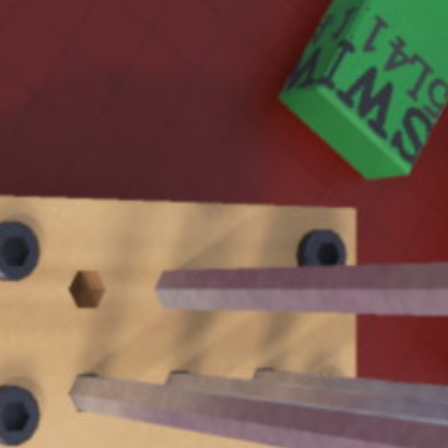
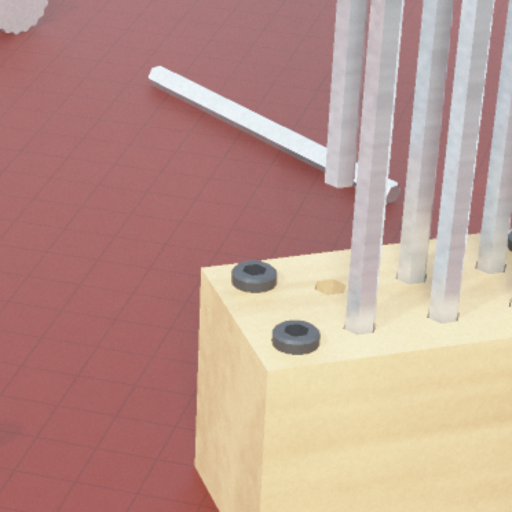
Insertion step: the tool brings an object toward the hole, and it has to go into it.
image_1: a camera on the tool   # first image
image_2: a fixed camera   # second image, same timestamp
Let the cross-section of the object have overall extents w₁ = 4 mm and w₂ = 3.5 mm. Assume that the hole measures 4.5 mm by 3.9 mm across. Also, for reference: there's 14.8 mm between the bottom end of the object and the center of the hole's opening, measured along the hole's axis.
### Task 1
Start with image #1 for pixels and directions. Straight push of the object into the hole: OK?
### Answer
Yes. It's lined up and straight, so slide it straight in.
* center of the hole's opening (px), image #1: [87, 289]
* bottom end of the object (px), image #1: [170, 289]
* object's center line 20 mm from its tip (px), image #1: [319, 289]
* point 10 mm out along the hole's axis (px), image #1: [140, 289]
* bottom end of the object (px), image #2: [339, 182]
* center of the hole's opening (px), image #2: [330, 287]
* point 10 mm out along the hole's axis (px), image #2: [335, 217]
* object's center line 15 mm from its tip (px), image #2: [347, 69]
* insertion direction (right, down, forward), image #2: [-0.01, 0.82, 0.57]
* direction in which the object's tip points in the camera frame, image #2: [0.00, 0.82, 0.57]
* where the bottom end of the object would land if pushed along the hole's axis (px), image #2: [331, 286]
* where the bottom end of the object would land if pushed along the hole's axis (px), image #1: [88, 289]
